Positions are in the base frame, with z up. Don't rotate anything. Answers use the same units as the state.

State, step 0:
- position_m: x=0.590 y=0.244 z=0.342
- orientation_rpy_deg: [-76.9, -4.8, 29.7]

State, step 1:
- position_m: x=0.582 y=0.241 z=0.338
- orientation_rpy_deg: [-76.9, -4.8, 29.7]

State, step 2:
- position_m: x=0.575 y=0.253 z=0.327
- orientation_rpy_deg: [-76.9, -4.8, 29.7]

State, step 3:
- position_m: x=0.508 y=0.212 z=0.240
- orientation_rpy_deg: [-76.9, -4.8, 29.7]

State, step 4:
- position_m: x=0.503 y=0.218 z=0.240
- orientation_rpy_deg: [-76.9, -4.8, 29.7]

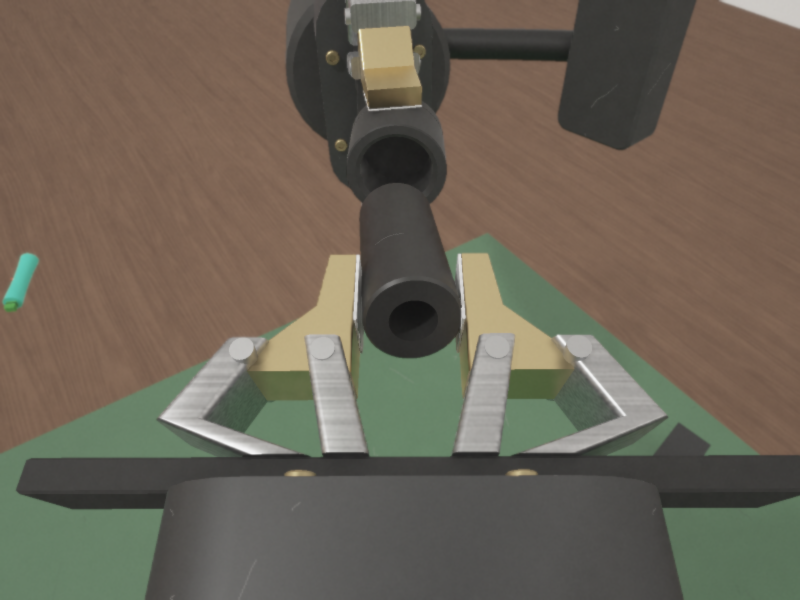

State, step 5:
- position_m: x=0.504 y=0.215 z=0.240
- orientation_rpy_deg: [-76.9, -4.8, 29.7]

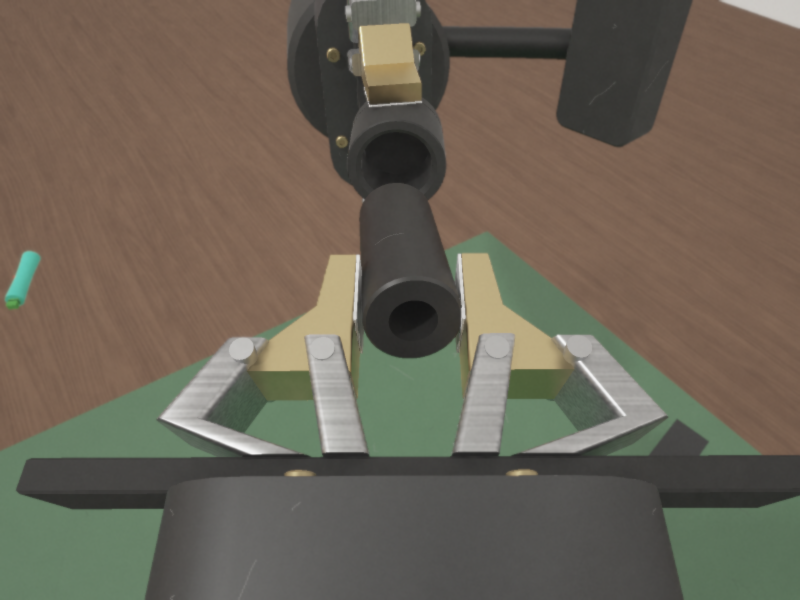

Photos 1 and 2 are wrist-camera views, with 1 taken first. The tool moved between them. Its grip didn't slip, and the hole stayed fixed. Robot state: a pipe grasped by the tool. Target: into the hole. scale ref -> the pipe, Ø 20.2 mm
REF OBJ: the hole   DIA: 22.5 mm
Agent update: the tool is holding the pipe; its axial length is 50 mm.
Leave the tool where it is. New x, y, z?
x=0.504 y=0.215 z=0.240

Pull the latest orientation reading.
[-76.9, -4.8, 29.7]
